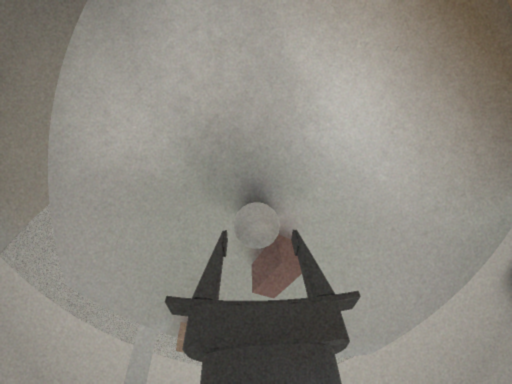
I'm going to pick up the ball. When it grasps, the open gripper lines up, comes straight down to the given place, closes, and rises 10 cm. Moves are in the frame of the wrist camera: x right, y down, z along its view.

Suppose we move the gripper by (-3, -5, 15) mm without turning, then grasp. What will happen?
It's held firmly, and lifts cleanly.

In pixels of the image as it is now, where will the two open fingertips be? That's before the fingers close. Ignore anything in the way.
(226, 227) and (286, 227)

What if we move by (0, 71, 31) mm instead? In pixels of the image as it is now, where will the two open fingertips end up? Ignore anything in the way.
(233, 289) and (284, 288)
